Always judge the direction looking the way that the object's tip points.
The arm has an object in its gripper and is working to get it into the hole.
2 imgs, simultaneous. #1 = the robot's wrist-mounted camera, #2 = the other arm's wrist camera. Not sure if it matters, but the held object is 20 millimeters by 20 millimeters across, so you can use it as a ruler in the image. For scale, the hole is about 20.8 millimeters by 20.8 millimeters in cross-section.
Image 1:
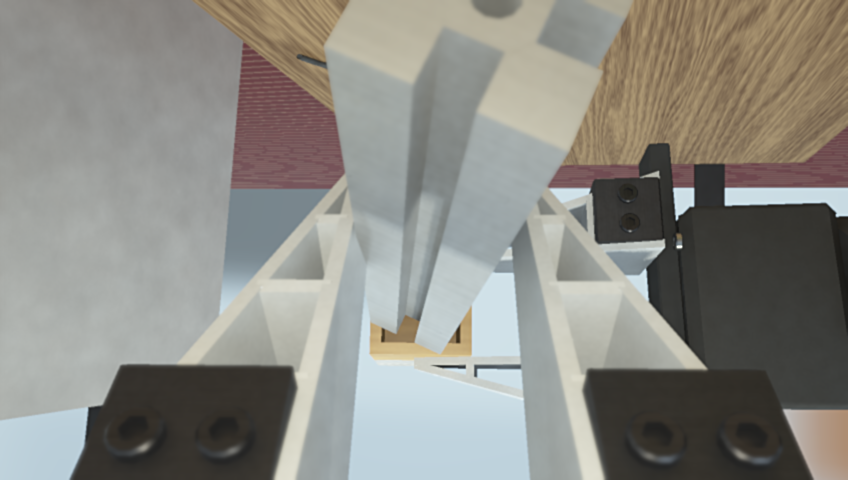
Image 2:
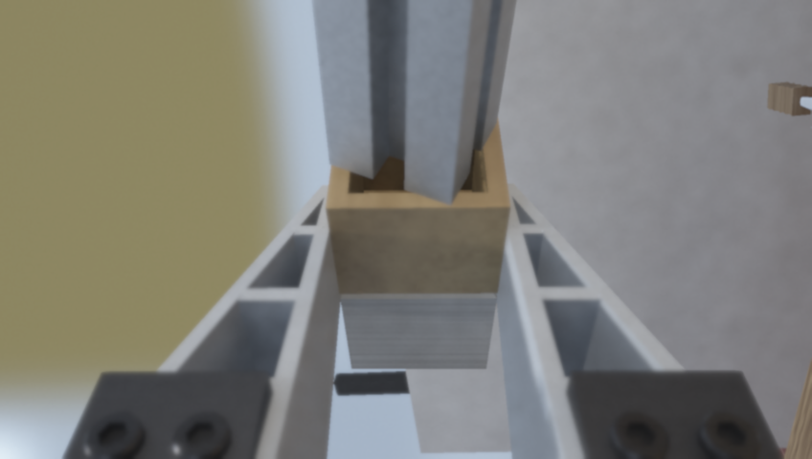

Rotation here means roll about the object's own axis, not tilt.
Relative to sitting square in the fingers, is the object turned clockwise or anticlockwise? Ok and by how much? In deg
24° clockwise
